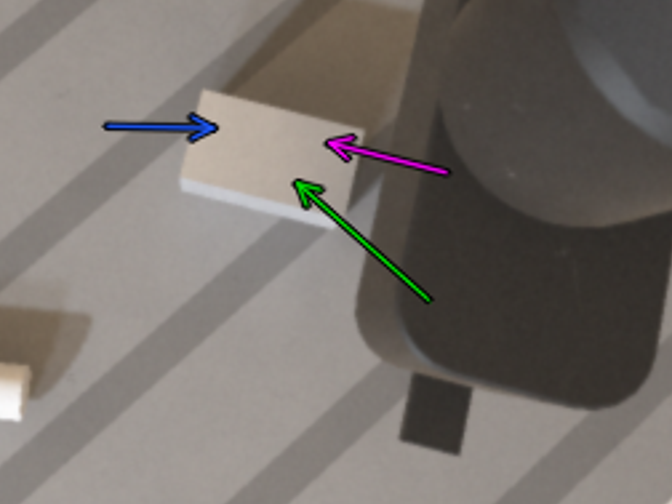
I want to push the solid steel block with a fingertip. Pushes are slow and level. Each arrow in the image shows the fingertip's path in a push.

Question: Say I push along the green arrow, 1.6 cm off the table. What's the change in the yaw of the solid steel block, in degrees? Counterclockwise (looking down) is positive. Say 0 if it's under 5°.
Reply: 0
